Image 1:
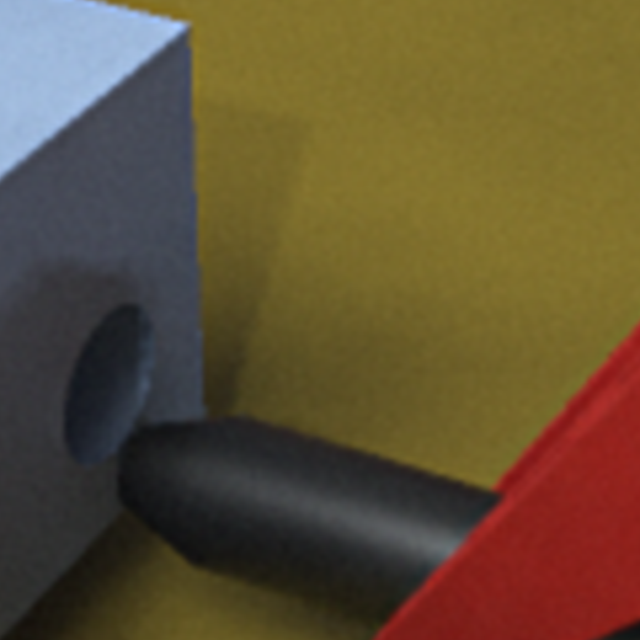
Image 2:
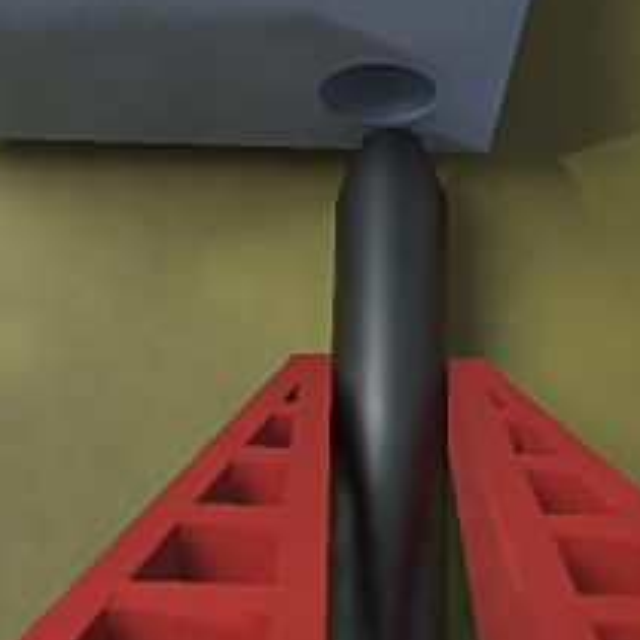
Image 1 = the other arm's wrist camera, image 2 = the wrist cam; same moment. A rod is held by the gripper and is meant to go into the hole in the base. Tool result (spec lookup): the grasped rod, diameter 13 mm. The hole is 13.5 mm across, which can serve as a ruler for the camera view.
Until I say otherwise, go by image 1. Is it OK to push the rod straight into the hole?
Not yet. Move the rod 6 mm toward the top of the picture and 8 mm nearer to the camera. Then push it straight in.
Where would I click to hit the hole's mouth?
[110, 384]
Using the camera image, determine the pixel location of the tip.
[140, 465]
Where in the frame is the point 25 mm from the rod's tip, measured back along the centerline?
[409, 550]
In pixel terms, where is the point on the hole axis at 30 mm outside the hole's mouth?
[443, 486]
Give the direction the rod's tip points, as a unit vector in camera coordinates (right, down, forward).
[-0.92, -0.22, 0.33]
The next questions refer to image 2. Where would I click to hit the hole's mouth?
[378, 95]
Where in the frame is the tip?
[392, 142]
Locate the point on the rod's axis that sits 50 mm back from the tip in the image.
[386, 567]
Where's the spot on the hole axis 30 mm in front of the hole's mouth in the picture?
[373, 347]
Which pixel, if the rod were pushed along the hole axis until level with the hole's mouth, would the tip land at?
[392, 134]
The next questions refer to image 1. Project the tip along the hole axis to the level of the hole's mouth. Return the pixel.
[129, 461]
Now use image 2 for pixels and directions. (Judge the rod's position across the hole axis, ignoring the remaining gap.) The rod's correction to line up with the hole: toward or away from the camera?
Toward
